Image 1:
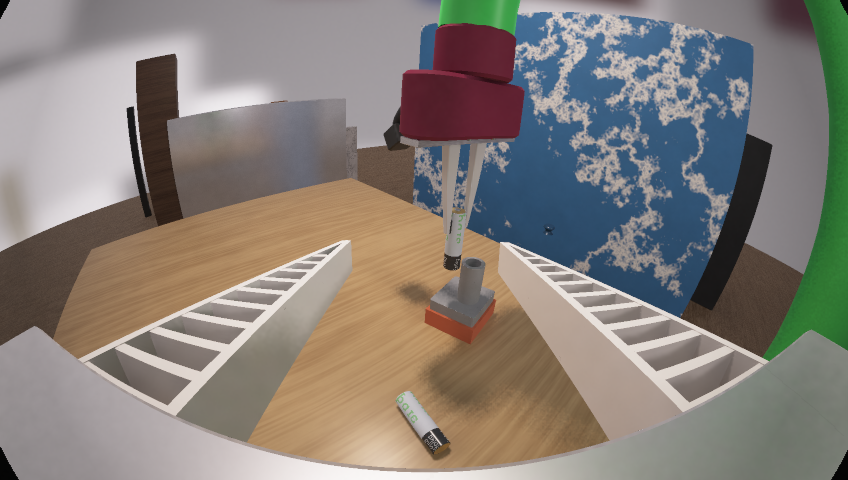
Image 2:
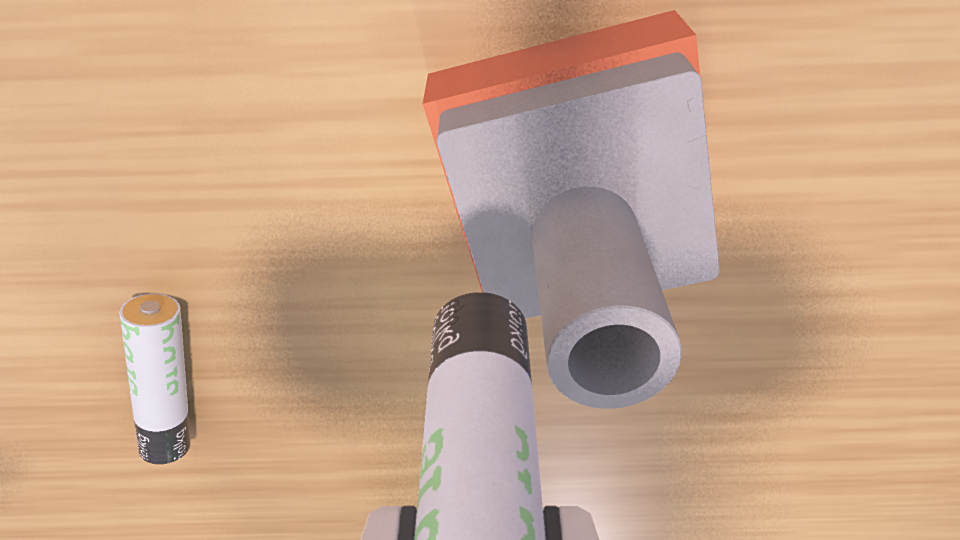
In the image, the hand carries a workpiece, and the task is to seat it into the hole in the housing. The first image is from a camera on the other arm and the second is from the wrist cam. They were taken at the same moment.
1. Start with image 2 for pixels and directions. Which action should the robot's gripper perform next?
Move the workpiece 25.6 mm right and 13.0 mm to the far side. Then guide it straight in.
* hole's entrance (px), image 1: (473, 262)
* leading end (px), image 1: (451, 266)
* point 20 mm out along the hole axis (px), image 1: (476, 247)
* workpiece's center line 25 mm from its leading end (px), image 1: (453, 246)
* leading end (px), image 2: (479, 329)
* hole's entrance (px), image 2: (614, 361)
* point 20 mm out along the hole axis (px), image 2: (631, 433)
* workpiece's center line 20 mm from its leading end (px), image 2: (479, 401)
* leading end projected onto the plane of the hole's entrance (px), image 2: (479, 325)
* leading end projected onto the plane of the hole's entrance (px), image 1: (451, 267)
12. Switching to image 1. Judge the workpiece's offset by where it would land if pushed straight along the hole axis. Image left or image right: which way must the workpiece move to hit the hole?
Image right
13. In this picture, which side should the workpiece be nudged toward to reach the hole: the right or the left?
It should be nudged toward the right.
